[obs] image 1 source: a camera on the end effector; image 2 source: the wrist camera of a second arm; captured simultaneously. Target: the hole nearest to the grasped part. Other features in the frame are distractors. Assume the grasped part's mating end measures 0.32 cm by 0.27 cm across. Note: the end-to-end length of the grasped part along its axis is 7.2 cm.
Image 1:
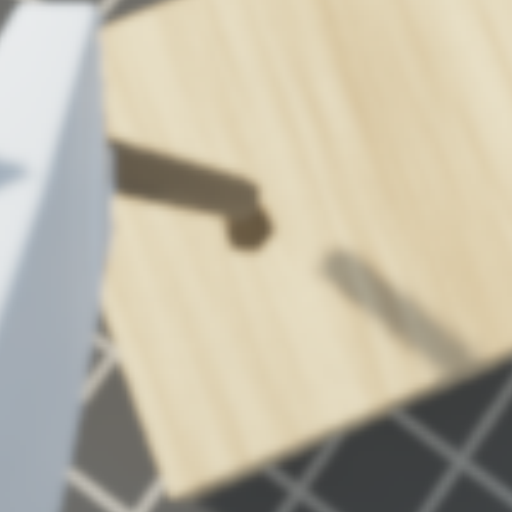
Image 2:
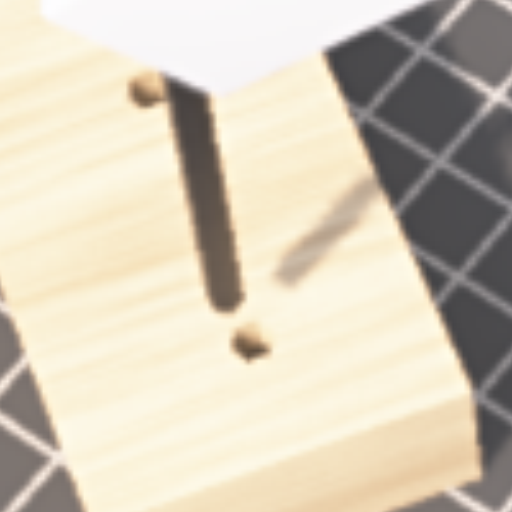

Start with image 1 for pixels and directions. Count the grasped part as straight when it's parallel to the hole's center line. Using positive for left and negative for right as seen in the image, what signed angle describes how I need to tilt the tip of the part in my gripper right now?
8.7°
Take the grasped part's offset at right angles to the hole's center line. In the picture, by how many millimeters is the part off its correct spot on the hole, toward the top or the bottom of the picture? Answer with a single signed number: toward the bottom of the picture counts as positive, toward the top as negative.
-1 mm
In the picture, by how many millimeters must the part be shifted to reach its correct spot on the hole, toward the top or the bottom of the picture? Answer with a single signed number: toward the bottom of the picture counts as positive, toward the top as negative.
+1 mm
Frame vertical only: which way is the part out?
Toward the top
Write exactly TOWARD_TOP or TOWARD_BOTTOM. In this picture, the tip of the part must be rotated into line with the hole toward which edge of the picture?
TOWARD_BOTTOM
